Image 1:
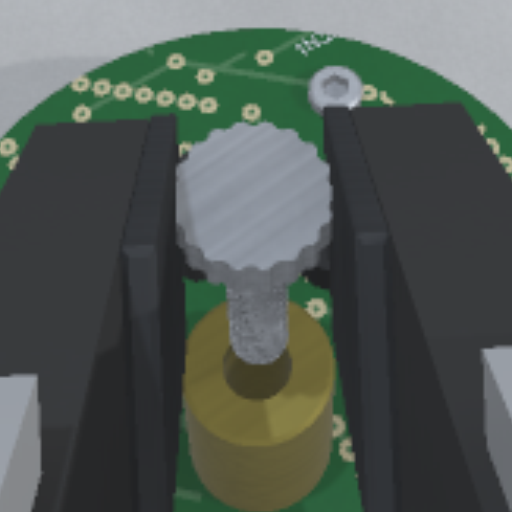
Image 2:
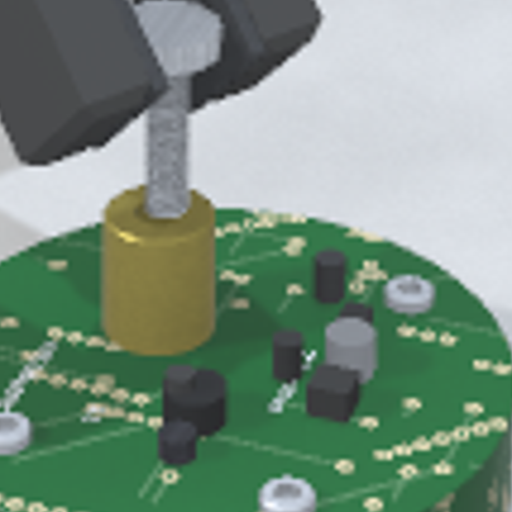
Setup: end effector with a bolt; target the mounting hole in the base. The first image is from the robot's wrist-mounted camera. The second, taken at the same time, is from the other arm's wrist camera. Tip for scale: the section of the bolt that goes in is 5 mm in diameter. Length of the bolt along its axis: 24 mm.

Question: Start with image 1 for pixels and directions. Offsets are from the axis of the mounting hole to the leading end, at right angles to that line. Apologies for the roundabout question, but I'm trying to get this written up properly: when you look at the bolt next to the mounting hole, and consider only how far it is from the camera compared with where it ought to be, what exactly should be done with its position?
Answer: Move it closer to the camera
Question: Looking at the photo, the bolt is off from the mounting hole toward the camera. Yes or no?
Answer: No
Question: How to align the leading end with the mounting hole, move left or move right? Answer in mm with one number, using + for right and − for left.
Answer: 0
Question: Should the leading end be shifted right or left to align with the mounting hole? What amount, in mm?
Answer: 0 mm
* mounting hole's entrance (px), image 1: [257, 365]
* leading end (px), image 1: [259, 337]
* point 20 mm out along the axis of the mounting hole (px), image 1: [251, 250]
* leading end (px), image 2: [167, 207]
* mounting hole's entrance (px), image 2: [159, 211]
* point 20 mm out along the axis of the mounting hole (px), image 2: [159, 57]
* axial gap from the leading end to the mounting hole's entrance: 1 mm
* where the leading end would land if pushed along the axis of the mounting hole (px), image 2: [167, 218]
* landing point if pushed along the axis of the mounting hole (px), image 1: [259, 344]
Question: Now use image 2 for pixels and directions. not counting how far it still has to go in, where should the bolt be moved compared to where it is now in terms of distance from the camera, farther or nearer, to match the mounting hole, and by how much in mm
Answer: farther, 2 mm
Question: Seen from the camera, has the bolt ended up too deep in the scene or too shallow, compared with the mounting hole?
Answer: Too shallow
